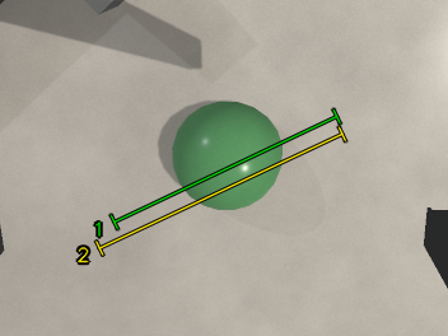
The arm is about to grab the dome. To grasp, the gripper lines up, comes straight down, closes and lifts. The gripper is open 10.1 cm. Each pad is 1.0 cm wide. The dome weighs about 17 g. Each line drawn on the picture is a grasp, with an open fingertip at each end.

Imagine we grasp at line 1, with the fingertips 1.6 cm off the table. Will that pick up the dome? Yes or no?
No
